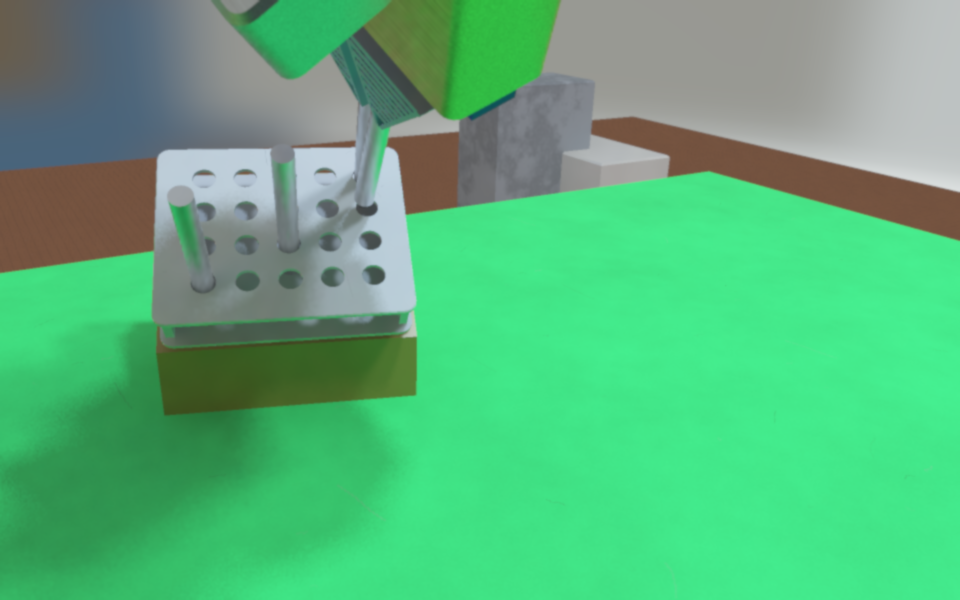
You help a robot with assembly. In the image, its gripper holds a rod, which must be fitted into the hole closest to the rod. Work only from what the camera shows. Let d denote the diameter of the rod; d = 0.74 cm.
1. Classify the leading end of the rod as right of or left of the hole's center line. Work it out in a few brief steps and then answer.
Tip at (364, 198), hole at (366, 207)
Gap along the axis ≈ 6.9 mm
Pushed straight in, it lands at (363, 209)
Its miss has a component of 3.6 px left
Scale that way ≈ 2.68 px/mm
Offset = 3.6 / 2.68 = 1.3 mm
=> left

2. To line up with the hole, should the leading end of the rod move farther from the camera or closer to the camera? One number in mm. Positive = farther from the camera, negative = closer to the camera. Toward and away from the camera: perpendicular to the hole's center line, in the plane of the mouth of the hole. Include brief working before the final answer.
Tip at (364, 198), hole at (366, 207)
Gap along the axis ≈ 6.9 mm
Pushed straight in, it lands at (363, 209)
Its miss has a component of 2.1 px closer to the camera
Scale that way ≈ 2.19 px/mm
Offset = 2.1 / 2.19 = 1.0 mm
=> 1.0

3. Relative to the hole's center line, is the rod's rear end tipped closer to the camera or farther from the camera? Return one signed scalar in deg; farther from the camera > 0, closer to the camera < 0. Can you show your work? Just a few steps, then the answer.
If it were straight, the rod would be seen about 35° from end-on
It's seen about 39° from end-on
Its rear end leans 39 - 35 = 4° farther from the camera, so its tip points closer to the camera
=> 4

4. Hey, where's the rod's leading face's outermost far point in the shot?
(364, 190)

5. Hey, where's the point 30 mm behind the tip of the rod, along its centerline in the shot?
(375, 143)

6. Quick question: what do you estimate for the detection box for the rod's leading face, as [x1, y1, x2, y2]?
[354, 190, 374, 206]

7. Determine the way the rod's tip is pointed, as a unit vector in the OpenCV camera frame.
[-0.25, 0.52, 0.82]

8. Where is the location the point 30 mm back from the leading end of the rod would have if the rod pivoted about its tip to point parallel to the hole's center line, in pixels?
(367, 147)

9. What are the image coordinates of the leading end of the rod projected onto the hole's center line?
(367, 196)
